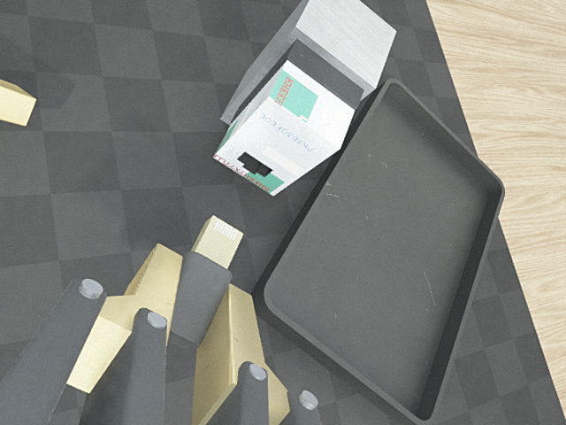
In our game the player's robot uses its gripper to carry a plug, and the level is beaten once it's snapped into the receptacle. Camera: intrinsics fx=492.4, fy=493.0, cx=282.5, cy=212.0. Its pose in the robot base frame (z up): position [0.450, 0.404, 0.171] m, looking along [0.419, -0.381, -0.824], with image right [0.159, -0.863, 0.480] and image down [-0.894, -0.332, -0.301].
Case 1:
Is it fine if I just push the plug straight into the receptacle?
Yes. It's lined up and straight, so guide it straight in.

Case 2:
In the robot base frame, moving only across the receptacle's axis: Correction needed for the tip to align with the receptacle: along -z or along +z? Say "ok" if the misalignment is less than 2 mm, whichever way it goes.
ok

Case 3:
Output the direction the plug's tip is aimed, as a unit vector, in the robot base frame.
[0.98, -0.21, 0.00]

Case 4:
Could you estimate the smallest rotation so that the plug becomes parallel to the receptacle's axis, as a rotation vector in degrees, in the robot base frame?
[0, 0, 0]

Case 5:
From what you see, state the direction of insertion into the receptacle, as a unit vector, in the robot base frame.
[0.98, -0.21, 0.00]
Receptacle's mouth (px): (254, 164)
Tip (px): (224, 227)
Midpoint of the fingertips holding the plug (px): (191, 292)
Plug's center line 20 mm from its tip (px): (199, 279)
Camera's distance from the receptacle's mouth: 17.6 cm
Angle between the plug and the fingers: 47°
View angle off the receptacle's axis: 57°
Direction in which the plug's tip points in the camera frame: [0.34, -0.80, 0.49]
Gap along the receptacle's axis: 27.0 mm
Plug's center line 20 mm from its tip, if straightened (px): (199, 279)
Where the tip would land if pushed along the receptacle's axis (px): (254, 164)
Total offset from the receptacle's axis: 0.0 mm
